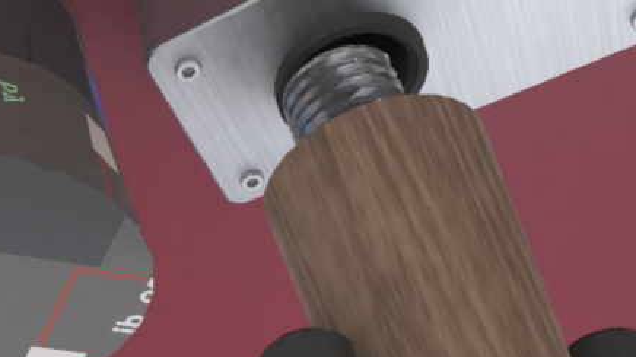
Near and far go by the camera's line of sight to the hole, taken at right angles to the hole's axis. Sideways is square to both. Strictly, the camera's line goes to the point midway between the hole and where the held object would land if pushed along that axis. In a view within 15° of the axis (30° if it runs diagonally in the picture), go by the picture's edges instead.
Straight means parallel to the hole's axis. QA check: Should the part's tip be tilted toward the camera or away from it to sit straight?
The tip should be tilted 4° away from the camera.
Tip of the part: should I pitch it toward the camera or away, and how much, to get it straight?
Away, 4°
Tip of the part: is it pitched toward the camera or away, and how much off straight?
Toward, 4°
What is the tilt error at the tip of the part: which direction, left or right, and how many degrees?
Left, 4°
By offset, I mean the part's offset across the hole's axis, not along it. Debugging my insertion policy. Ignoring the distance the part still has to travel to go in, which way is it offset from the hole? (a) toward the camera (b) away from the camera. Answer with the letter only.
a
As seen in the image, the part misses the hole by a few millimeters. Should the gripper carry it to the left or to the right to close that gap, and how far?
To the right, 2.1 mm
